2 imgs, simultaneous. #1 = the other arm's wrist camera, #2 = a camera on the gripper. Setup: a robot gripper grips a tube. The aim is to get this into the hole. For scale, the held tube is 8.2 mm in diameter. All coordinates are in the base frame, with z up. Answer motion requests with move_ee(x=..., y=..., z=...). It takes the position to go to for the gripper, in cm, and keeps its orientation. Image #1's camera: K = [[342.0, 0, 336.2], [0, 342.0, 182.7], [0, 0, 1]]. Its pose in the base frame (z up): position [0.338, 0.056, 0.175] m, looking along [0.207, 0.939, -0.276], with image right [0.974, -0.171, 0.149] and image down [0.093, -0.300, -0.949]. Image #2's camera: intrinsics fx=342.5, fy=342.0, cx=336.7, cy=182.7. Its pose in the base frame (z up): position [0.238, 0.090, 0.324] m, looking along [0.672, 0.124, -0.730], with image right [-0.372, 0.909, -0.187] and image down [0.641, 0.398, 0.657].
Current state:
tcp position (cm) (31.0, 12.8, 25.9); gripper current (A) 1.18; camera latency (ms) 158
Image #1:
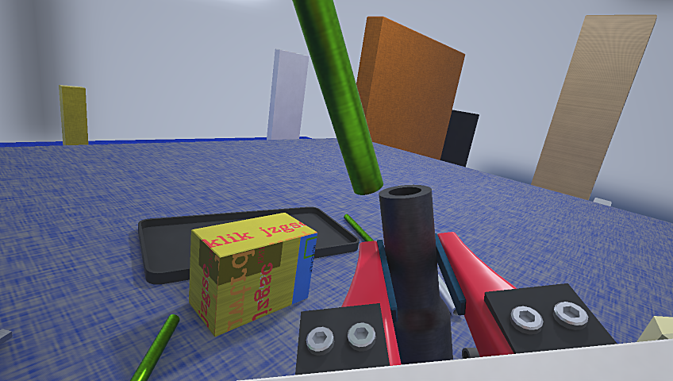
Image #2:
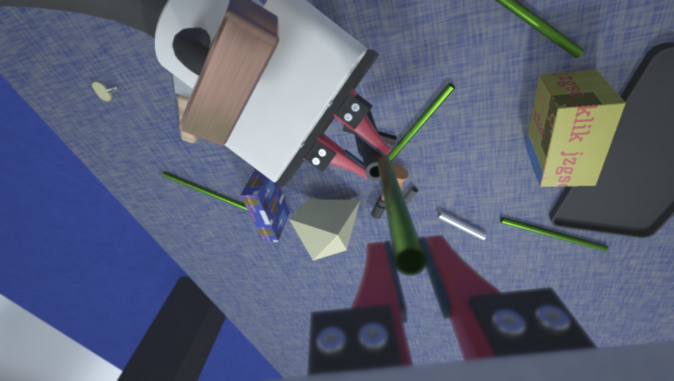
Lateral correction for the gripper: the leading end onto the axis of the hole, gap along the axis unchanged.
move_ee(x=31.9, y=12.8, z=26.2)

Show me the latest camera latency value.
158 ms
